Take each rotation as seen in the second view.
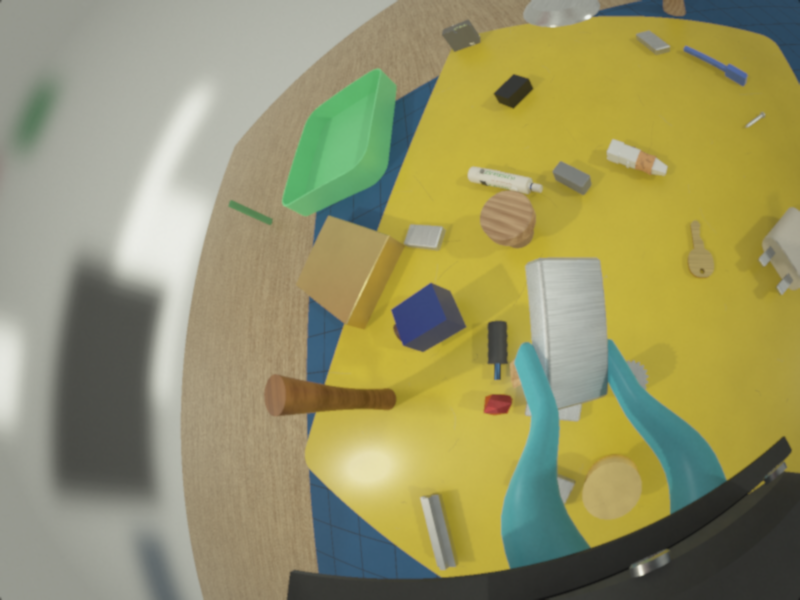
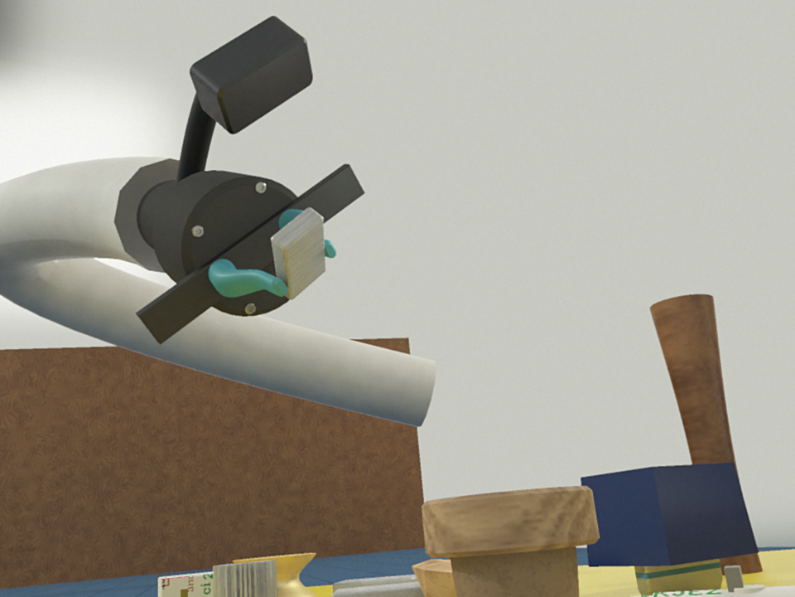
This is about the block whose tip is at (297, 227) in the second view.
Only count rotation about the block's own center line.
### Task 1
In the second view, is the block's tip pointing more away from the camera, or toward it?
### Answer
Toward

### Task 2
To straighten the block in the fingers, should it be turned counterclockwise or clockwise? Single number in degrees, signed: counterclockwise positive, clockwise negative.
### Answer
-6.0
